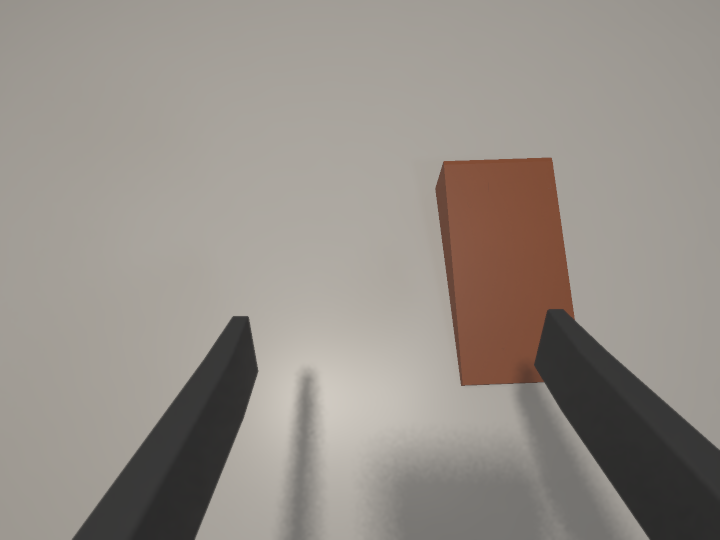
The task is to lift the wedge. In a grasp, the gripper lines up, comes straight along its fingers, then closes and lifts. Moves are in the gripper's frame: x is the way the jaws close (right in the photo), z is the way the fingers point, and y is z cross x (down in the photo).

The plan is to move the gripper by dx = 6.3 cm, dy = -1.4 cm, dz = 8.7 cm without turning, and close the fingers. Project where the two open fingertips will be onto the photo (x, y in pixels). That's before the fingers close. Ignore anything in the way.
(434, 192) and (605, 189)

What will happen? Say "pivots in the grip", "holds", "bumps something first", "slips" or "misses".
holds
